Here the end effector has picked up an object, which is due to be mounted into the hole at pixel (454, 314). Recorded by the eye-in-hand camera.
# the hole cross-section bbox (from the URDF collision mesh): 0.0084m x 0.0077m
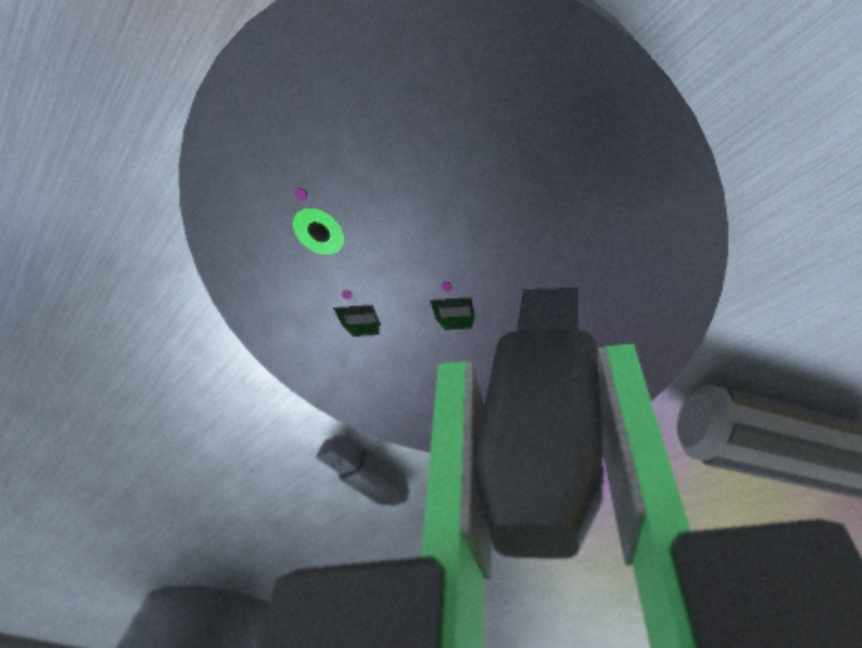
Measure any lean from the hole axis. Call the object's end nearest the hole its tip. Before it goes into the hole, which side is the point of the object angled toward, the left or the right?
It's angled toward the right.
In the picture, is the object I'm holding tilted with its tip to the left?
No
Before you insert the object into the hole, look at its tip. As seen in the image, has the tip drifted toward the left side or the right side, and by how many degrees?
The right side, 4 degrees
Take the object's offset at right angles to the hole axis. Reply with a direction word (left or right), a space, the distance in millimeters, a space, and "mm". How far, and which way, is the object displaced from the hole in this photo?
right 16.7 mm
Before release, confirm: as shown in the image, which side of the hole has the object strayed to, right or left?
Right
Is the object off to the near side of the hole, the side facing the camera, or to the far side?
near
